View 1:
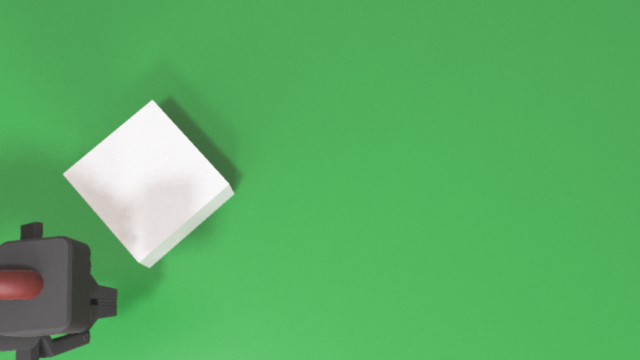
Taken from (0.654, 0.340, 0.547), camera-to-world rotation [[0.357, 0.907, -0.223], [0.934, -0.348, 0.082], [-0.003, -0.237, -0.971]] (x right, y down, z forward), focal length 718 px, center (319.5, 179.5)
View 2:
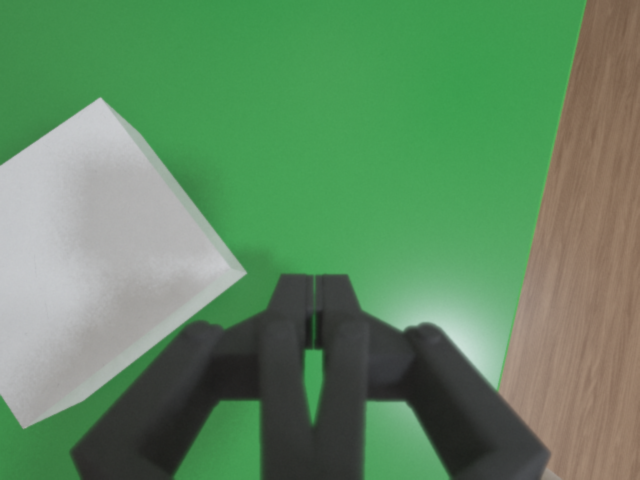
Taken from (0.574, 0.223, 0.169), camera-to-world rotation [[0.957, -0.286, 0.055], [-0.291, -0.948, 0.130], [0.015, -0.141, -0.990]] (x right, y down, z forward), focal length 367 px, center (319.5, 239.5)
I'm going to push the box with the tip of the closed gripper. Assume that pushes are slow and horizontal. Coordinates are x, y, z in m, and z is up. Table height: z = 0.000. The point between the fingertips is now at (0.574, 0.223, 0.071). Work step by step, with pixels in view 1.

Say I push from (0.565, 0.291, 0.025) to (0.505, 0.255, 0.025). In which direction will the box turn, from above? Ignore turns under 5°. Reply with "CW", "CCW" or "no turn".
Center of mass: (150, 184)
Path: (214, 262) to (142, 205)
Looking along the push, its line passes 0.016 m left of the center of mass.
Pushing on the left turns it clockwise.
Answer: CW
